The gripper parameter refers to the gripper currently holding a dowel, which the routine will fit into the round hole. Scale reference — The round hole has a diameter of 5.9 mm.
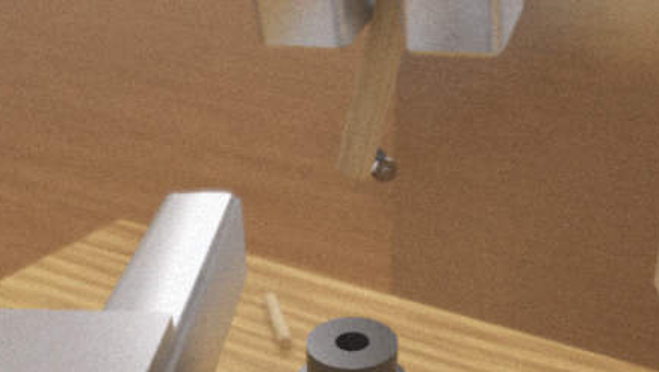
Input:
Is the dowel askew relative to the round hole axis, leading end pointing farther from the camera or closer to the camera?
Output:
Farther
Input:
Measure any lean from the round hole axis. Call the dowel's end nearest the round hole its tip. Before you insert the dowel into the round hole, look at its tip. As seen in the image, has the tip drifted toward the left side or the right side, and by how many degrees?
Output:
The left side, 12 degrees
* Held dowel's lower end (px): (352, 174)
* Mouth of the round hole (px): (352, 341)
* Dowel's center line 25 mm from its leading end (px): (389, 23)
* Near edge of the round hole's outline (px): (352, 351)
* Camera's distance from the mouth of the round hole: 14.7 cm
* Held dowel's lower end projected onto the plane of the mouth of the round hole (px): (351, 341)
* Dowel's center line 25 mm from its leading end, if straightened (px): (353, 16)
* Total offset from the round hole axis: 0.1 mm
